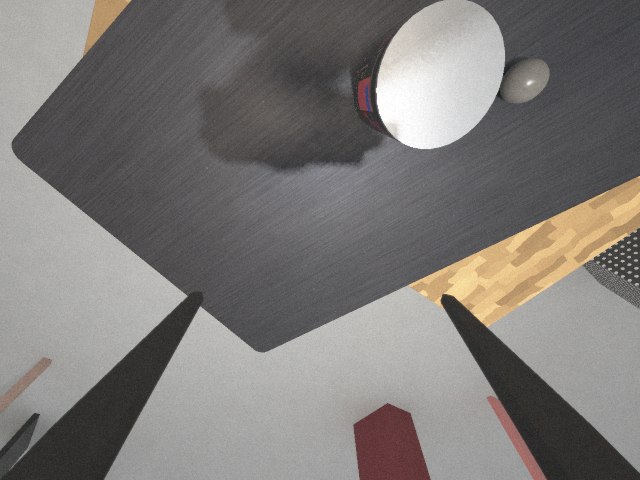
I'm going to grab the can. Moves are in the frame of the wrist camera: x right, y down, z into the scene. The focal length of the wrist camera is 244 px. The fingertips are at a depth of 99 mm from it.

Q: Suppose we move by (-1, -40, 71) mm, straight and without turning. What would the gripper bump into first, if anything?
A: Nothing

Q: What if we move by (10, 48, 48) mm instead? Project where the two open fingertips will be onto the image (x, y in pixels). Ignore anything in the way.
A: (258, 357) and (419, 358)

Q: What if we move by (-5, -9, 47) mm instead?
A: (232, 261) and (394, 263)

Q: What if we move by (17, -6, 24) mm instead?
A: (260, 272) and (452, 274)

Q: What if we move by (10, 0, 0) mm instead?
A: (228, 294) and (466, 297)

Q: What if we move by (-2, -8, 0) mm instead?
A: (198, 275) and (437, 278)

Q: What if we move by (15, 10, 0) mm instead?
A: (239, 319) and (476, 321)

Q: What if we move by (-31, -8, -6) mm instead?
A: (112, 278) and (369, 281)

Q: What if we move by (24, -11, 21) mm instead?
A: (272, 263) and (469, 266)
